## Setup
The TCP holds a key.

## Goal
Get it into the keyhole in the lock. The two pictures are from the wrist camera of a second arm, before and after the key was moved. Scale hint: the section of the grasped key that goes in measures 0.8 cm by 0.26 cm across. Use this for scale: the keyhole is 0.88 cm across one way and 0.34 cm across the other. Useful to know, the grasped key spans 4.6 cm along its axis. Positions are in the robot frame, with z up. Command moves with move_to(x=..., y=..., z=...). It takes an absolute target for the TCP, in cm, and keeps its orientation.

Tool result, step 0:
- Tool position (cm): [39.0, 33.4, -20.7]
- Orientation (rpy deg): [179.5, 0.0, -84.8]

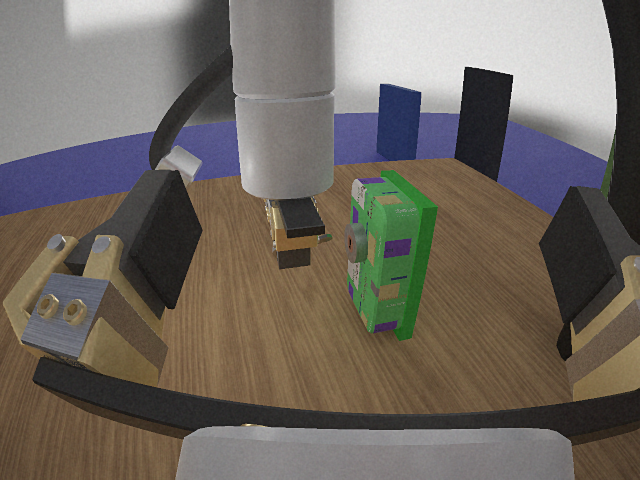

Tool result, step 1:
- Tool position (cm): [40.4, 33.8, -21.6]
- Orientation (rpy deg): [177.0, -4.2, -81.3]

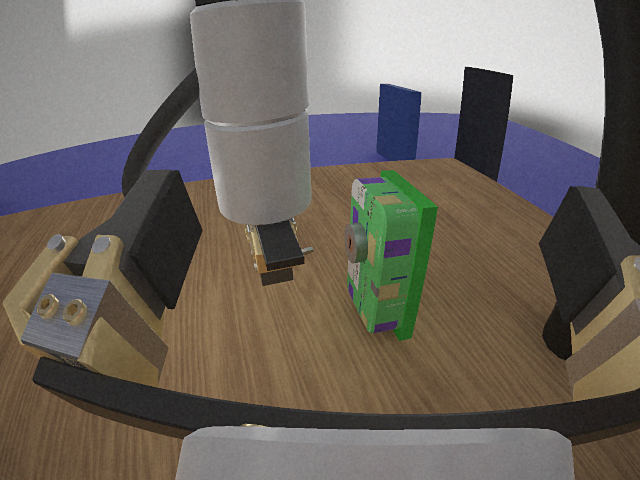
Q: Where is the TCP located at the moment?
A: [40.4, 33.8, -21.6]
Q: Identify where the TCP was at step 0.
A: [39.0, 33.4, -20.7]
